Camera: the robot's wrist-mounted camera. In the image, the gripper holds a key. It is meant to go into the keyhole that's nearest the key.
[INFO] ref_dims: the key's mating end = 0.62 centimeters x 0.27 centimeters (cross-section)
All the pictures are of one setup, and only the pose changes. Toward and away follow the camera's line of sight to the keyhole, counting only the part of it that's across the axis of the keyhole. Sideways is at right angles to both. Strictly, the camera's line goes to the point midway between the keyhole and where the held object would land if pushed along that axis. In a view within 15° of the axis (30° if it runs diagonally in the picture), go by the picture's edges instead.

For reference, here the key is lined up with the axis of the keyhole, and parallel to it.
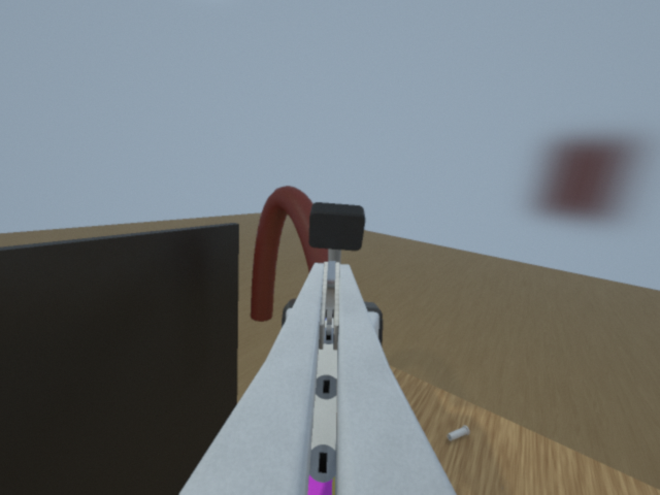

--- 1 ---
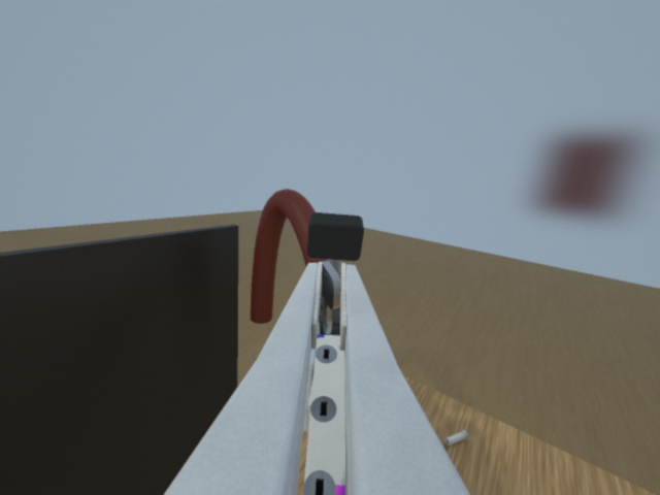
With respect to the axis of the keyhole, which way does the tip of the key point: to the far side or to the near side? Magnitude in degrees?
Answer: 0 deg
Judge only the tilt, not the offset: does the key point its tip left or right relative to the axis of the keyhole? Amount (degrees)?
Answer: 0 deg
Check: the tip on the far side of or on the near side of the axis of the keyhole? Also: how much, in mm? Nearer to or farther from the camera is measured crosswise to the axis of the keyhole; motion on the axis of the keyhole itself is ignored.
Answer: 5 mm to the far side
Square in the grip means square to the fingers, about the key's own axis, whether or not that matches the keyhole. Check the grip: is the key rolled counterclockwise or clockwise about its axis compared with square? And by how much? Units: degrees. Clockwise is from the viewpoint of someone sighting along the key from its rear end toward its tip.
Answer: 25 deg counterclockwise
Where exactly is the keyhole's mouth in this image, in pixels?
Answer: (326, 353)

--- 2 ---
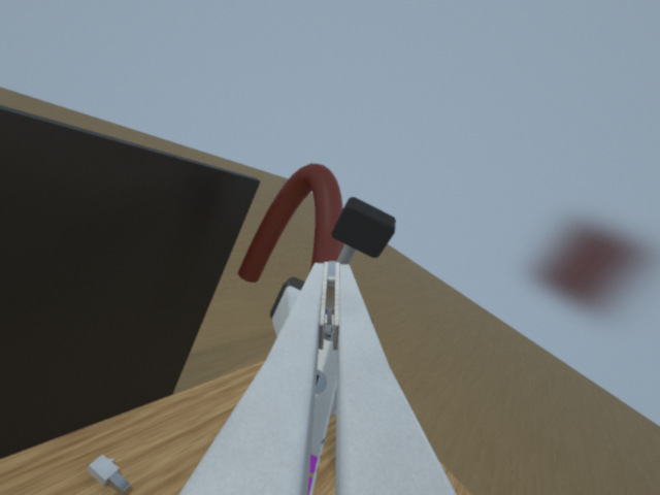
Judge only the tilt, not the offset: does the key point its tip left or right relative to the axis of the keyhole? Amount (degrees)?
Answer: 19 deg right
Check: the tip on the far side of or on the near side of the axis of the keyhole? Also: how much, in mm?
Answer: 2 mm to the near side
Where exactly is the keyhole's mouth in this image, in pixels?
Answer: (329, 331)

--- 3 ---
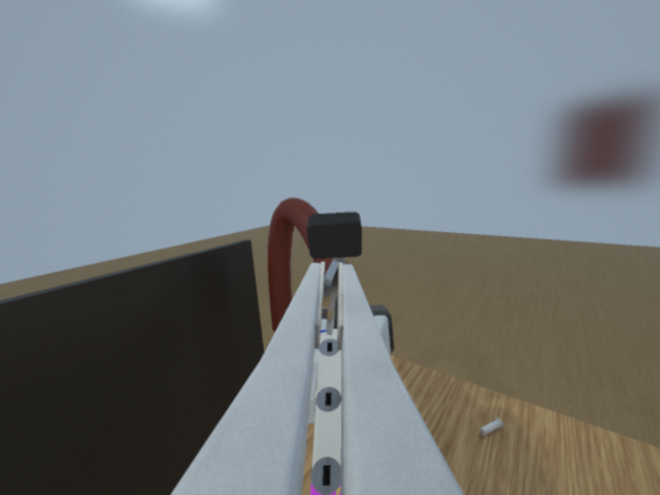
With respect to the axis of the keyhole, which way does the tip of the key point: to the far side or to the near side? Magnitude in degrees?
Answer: 1 deg to the far side
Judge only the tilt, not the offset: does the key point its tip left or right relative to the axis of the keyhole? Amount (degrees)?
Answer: 8 deg left
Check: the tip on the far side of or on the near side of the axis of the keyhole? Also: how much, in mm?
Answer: 1 mm to the far side
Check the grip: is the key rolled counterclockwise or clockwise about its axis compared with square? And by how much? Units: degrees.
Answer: 14 deg clockwise
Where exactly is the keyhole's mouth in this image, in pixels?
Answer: (329, 347)

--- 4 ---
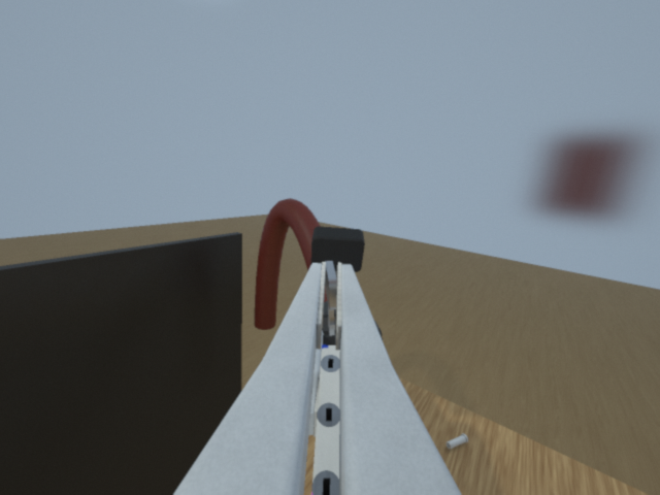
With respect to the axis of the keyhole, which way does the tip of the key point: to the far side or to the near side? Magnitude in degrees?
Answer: 0 deg
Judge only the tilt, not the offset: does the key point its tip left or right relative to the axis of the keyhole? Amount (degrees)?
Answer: 3 deg right
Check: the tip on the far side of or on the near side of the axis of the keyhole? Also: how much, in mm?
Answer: 1 mm to the near side
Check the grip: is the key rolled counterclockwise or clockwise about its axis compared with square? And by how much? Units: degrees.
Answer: 10 deg counterclockwise
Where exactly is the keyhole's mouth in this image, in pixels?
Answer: (330, 363)
